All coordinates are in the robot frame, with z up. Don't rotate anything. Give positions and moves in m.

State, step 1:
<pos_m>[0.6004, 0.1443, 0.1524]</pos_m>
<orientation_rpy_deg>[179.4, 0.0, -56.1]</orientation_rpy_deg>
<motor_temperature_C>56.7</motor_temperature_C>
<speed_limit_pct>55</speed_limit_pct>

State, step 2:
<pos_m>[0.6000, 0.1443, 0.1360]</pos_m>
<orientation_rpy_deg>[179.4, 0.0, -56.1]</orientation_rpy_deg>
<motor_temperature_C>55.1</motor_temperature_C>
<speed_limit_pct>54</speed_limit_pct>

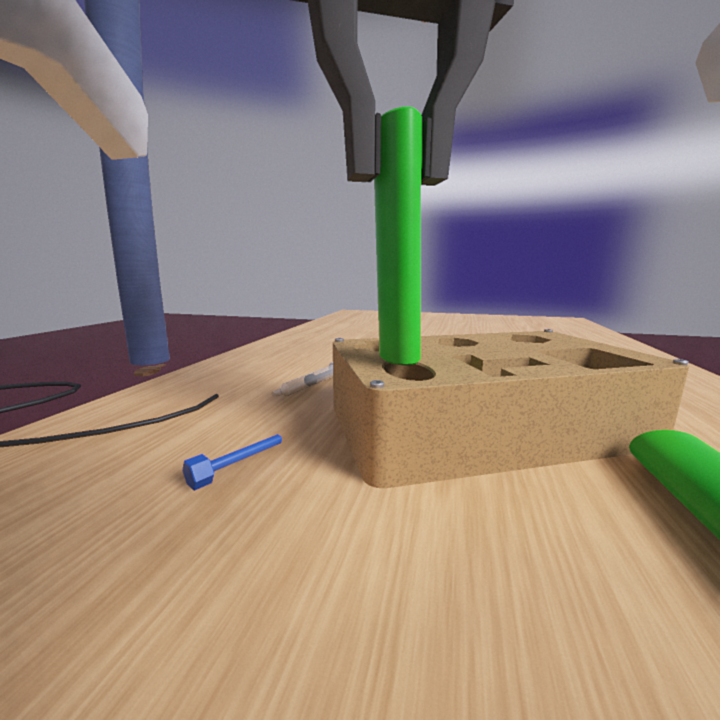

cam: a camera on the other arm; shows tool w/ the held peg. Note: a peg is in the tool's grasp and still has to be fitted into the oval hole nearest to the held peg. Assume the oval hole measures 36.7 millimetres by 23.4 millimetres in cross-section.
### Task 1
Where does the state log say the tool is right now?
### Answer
[0.6000, 0.1443, 0.1360]
